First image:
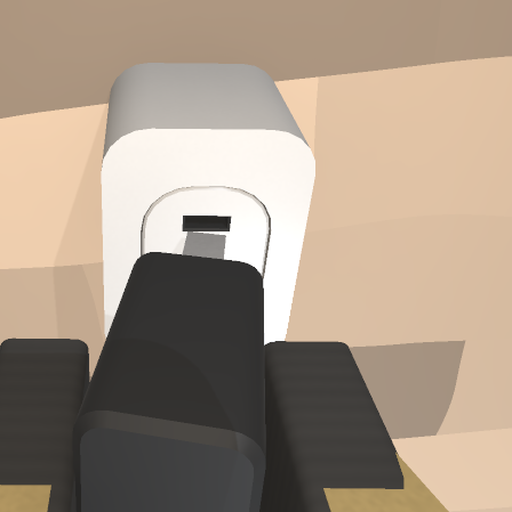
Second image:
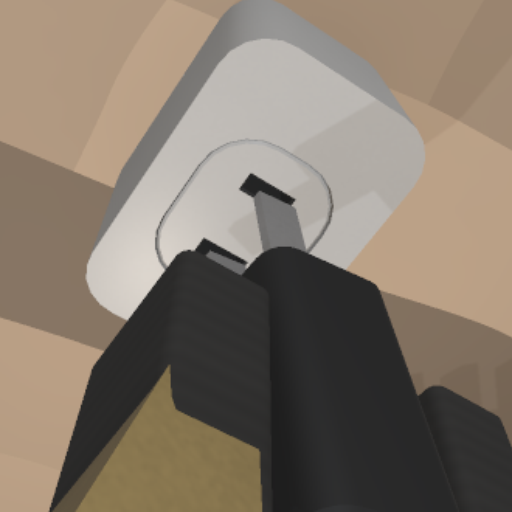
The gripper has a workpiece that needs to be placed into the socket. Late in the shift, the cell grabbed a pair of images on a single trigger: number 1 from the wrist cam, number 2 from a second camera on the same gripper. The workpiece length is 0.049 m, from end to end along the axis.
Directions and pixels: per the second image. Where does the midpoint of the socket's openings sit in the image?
[243, 226]
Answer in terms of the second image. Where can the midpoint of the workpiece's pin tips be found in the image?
[249, 231]
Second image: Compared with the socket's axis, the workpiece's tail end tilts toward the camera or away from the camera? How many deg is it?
Away, 12°
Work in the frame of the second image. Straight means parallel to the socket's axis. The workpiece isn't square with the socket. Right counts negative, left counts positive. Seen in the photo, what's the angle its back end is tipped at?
-4°
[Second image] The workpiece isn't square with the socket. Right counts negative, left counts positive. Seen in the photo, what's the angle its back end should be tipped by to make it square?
4°
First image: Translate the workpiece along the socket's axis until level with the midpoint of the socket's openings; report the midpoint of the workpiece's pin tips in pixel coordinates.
[202, 259]
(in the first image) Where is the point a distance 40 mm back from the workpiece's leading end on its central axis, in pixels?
[173, 459]
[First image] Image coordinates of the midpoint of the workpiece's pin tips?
[204, 269]
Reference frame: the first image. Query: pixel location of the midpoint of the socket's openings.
[204, 254]
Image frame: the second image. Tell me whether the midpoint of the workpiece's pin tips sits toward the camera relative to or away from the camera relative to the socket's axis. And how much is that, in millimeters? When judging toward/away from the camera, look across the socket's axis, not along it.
Toward, 1 mm
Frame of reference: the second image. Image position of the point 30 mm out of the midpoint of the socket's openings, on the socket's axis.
[248, 362]
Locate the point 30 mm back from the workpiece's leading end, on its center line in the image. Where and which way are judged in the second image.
[278, 414]
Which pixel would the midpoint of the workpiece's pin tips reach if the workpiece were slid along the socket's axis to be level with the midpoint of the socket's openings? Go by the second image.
[248, 221]
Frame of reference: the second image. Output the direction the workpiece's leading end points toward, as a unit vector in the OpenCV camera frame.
[-0.12, -0.55, 0.82]
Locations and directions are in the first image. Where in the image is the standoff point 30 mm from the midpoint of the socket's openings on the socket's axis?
[226, 396]
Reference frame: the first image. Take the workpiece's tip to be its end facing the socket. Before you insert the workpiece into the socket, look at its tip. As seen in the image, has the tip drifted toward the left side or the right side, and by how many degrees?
The right side, 9 degrees
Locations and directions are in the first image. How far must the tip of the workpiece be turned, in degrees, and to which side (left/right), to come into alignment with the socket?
9 degrees, left
